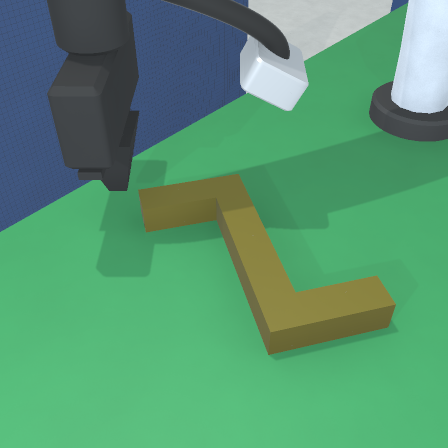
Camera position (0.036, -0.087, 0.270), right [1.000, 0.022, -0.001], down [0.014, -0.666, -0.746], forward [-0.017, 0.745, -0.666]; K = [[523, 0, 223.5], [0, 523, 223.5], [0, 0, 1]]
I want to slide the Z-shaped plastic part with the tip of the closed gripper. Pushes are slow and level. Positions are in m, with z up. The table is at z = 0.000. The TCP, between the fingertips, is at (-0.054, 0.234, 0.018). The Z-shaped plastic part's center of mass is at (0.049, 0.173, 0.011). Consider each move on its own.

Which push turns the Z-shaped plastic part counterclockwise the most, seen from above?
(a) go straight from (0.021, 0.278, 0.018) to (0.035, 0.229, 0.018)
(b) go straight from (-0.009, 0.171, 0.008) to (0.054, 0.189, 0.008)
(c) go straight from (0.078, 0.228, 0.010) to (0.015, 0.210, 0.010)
(c)
